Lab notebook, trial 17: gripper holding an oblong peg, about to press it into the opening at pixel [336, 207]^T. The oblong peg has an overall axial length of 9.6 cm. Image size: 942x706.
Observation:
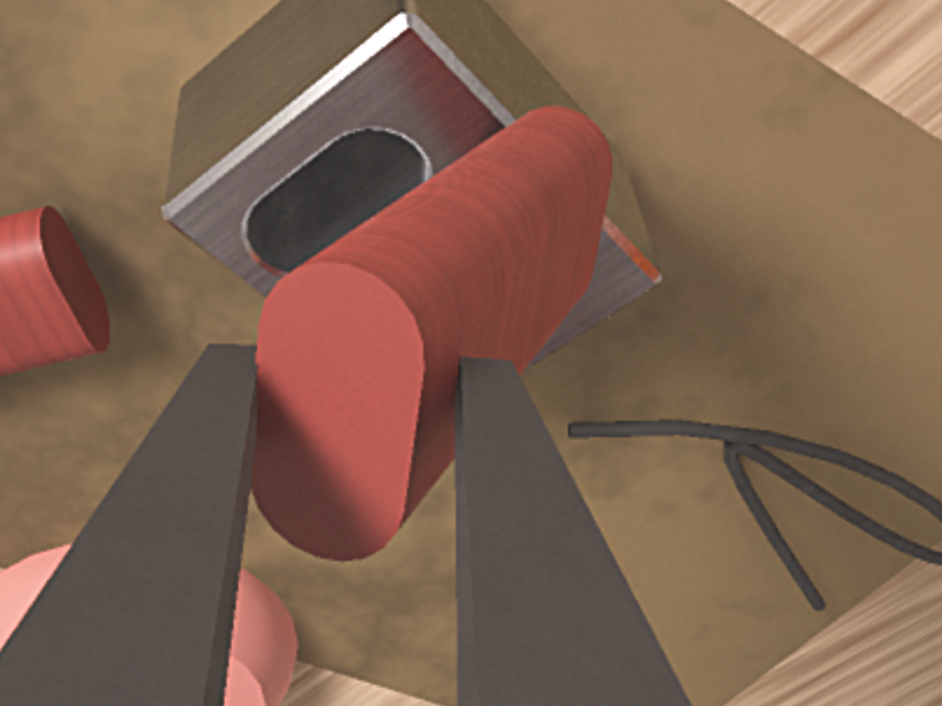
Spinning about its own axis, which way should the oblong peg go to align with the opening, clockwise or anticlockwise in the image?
It should go clockwise.
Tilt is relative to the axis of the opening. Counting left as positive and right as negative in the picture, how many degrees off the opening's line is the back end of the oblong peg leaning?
22°
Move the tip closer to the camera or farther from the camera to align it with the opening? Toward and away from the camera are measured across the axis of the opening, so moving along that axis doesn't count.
Farther
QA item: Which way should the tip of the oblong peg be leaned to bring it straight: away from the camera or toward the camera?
The tip should be leaned 23° toward the camera.
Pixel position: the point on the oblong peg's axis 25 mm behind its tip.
[507, 251]
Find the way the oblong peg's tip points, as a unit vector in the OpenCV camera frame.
[0.34, -0.35, 0.87]
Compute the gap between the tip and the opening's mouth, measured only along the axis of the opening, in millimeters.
15
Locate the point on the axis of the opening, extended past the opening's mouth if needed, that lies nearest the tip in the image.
[337, 253]
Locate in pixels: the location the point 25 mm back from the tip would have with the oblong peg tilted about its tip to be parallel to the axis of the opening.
[567, 299]
